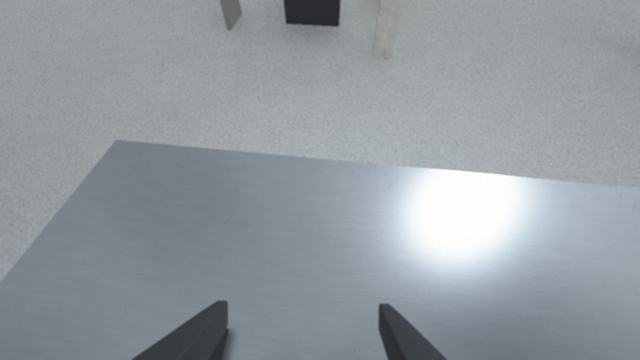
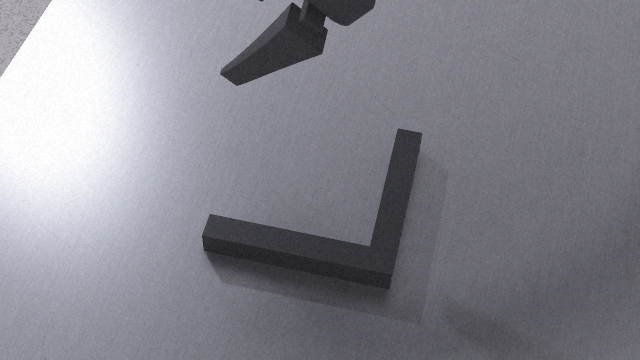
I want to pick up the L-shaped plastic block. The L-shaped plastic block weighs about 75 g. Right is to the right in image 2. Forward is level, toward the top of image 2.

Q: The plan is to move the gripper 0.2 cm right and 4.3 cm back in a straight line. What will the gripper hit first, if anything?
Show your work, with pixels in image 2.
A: Path of the gripper's tip: (241, 34) to (241, 83)
Height above the table: 12.2 cm to 12.2 cm
Nothing is in the way.
Answer: Nothing
